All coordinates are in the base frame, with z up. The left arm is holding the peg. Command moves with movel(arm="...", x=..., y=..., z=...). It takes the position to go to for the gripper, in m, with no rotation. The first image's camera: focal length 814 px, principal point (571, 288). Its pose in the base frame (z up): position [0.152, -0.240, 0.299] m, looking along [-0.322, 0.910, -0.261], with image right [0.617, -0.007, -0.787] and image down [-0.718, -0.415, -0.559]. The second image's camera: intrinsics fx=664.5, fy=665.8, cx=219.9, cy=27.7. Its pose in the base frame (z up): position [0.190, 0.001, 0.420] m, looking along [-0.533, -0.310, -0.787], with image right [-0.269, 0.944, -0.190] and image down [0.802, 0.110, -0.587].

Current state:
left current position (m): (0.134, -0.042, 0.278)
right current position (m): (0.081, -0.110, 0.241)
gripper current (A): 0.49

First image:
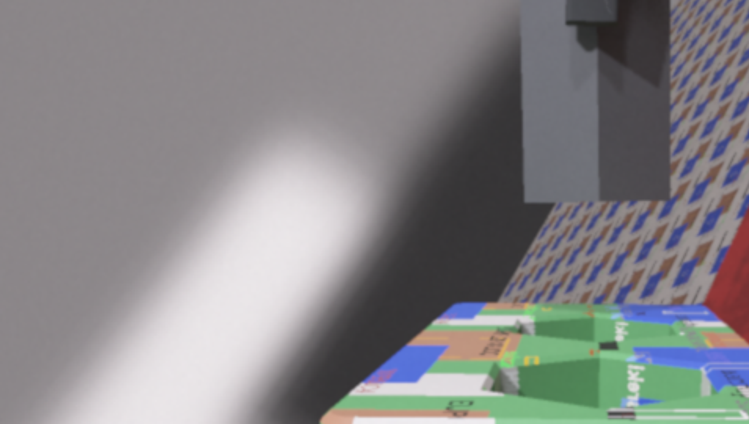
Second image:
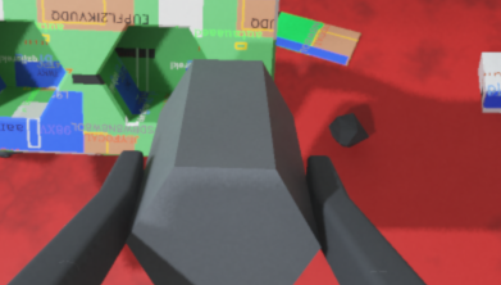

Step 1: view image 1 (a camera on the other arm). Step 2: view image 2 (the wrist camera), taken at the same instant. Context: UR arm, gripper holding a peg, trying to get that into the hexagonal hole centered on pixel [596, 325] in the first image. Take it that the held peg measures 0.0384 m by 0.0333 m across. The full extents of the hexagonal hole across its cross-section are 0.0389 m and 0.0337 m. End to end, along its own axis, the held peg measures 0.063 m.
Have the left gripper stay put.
movel(arm="left", x=0.134, y=-0.042, z=0.278)
